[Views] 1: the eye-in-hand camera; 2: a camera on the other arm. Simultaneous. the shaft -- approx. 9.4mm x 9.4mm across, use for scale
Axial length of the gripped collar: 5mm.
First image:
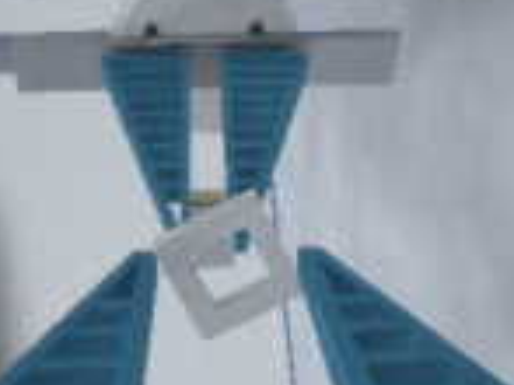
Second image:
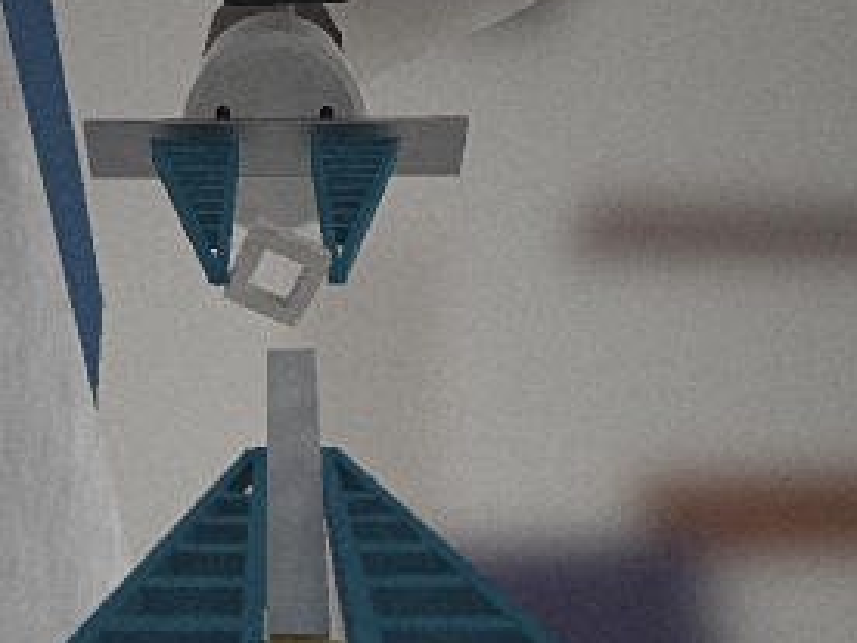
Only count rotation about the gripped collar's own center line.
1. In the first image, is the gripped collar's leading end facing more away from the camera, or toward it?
Away
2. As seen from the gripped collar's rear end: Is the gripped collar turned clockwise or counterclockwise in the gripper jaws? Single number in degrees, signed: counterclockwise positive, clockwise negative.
26
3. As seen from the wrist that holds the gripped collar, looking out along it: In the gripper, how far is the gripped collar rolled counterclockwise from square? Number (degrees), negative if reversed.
26
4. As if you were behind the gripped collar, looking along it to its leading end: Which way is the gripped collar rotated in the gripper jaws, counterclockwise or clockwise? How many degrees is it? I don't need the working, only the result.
Counterclockwise, 26°
